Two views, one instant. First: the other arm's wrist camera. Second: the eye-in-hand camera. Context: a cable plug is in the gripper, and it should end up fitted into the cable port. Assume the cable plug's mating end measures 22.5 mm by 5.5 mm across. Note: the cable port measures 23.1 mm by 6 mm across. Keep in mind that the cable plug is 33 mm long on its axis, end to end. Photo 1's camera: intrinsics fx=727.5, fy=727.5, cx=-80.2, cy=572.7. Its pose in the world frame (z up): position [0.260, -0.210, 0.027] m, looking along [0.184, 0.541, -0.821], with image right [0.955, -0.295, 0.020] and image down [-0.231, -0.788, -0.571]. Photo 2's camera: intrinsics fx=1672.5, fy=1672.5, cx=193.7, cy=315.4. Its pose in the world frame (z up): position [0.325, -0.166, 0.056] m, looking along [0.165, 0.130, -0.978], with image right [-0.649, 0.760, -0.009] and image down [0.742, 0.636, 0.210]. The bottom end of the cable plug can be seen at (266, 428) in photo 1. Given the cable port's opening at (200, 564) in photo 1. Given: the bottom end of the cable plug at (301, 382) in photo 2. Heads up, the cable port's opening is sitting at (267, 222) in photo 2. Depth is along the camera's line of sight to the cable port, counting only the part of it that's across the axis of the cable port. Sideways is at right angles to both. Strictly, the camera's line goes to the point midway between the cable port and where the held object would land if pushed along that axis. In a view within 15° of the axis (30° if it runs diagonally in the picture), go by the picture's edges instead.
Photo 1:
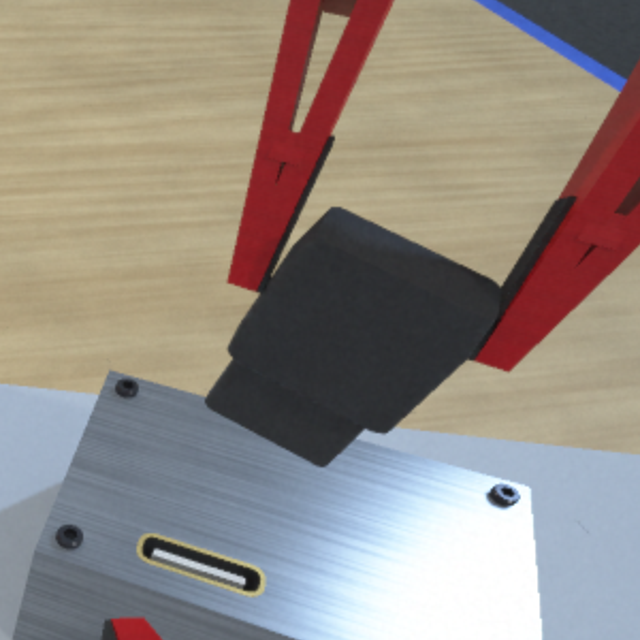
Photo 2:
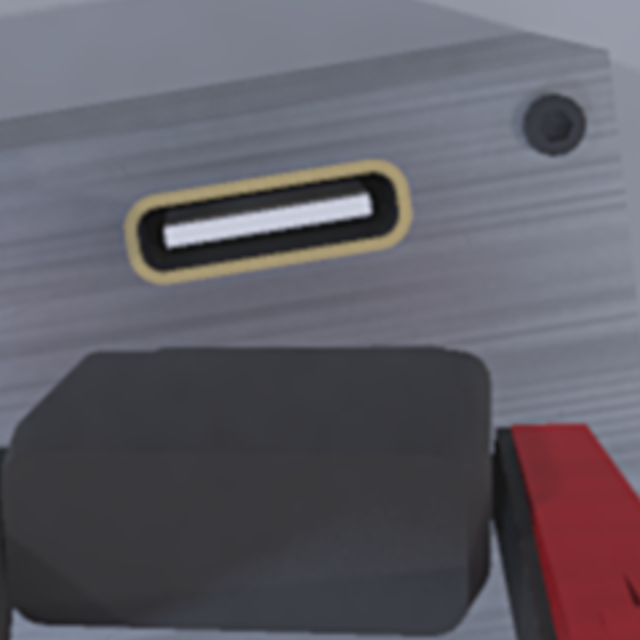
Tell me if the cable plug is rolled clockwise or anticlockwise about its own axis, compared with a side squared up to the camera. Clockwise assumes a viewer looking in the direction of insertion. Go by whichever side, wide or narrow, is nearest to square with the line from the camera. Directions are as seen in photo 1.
anticlockwise
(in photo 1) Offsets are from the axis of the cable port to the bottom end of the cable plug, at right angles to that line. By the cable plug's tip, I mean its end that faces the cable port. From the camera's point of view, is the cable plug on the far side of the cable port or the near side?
The far side
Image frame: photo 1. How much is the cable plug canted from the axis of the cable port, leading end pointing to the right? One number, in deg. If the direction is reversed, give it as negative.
-10
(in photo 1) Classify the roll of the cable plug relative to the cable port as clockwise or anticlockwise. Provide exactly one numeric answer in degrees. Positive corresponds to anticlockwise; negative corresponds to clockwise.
-7
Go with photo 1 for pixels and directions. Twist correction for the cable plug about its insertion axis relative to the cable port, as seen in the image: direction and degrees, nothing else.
counterclockwise 7°
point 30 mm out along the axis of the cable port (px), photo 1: (262, 456)
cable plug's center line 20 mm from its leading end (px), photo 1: (346, 336)
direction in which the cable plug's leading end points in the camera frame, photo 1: [-0.16, 0.50, 0.85]
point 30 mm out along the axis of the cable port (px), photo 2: (282, 289)
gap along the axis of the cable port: 30.2 mm
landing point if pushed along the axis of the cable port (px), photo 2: (282, 297)
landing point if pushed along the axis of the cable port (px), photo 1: (205, 538)
